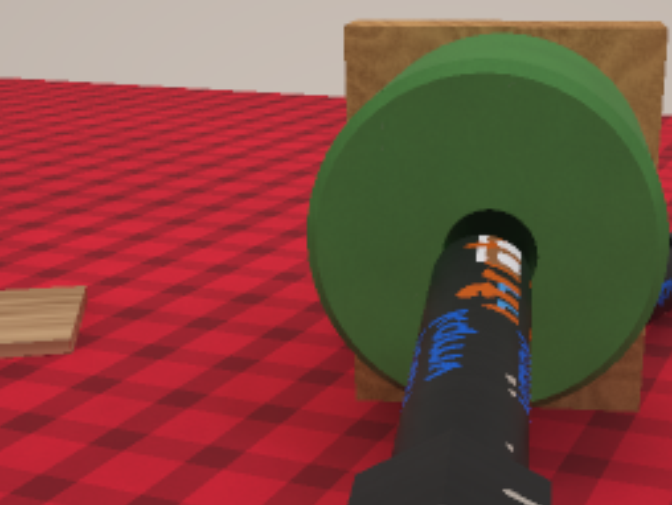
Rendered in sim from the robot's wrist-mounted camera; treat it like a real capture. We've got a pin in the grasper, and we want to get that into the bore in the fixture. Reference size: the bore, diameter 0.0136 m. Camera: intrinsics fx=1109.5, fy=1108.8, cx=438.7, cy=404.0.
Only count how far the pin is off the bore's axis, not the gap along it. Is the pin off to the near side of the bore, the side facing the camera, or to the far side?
near

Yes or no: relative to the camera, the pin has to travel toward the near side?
No

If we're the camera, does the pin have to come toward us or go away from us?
away from us

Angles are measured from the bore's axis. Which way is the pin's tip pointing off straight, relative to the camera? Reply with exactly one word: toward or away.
toward

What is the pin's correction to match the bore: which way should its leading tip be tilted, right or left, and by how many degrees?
Right, 3 degrees

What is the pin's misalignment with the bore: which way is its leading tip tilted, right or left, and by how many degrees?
Left, 3 degrees

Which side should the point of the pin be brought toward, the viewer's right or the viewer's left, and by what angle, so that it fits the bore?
The viewer's right, 3°
